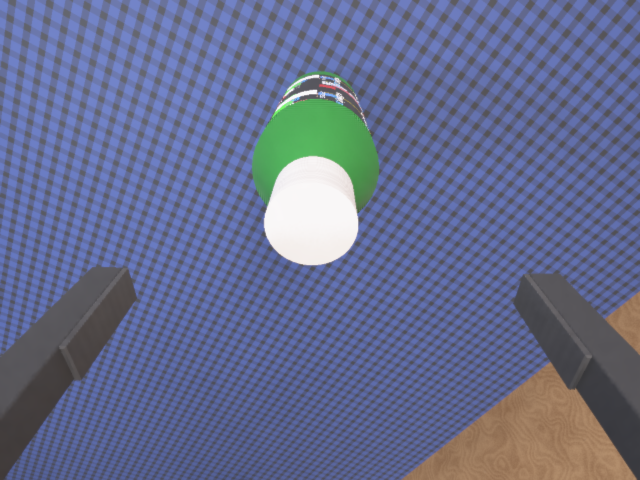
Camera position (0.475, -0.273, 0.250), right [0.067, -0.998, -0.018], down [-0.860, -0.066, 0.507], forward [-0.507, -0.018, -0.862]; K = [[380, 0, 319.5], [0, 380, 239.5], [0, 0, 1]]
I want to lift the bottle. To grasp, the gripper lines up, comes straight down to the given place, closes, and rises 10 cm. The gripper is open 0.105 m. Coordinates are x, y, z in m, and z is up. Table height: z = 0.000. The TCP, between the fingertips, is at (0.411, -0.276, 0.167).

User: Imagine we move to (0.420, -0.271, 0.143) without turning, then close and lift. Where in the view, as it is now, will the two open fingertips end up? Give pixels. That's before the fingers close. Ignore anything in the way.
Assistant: (144, 212) and (475, 217)

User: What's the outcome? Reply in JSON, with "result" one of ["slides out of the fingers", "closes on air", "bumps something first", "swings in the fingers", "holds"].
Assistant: {"result": "holds"}

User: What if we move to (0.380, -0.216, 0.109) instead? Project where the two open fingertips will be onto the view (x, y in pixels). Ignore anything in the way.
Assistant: (67, 252) and (302, 255)
